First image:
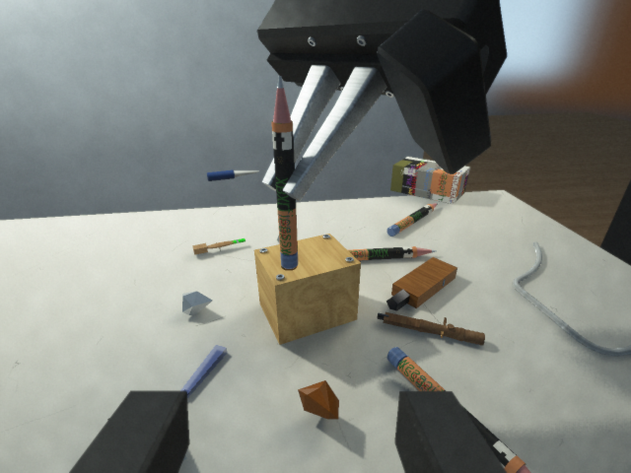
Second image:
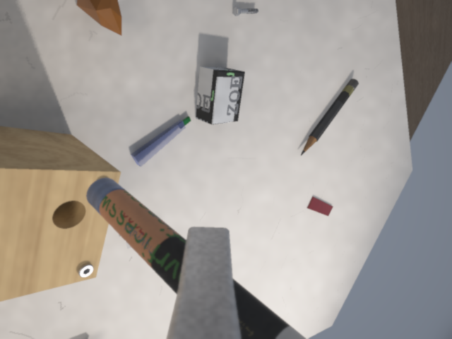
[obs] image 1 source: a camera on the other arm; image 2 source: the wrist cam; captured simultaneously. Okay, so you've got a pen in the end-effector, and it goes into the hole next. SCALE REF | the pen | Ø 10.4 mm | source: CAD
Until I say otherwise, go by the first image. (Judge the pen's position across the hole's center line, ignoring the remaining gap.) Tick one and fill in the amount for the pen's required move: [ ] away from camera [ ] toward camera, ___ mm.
Away from camera, 14 mm
